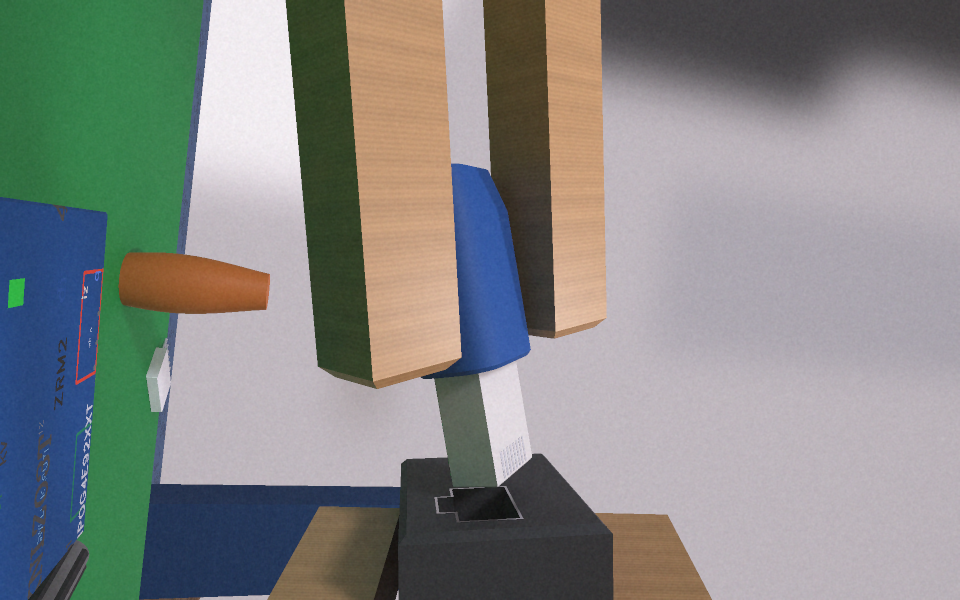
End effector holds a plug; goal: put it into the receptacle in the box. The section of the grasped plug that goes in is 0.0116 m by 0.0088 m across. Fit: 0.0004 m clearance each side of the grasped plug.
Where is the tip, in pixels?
(494, 472)

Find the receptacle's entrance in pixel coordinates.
(483, 503)

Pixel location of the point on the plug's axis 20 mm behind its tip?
(470, 329)

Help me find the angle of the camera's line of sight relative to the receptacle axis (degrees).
71.6

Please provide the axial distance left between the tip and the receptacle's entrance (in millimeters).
2.5

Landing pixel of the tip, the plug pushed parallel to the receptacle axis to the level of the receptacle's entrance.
(494, 490)

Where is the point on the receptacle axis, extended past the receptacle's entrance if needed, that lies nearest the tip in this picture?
(483, 483)

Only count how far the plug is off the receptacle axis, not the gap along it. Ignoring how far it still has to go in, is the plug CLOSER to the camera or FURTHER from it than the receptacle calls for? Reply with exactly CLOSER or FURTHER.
FURTHER

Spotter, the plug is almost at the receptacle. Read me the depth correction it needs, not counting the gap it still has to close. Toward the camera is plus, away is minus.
+4.9 mm

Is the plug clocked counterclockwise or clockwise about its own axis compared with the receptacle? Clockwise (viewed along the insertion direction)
Clockwise

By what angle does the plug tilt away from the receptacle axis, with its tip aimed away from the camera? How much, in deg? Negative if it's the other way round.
1.2

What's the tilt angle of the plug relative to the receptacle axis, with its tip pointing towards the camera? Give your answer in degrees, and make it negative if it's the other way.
-1.2

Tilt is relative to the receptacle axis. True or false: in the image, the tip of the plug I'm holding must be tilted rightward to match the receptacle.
False
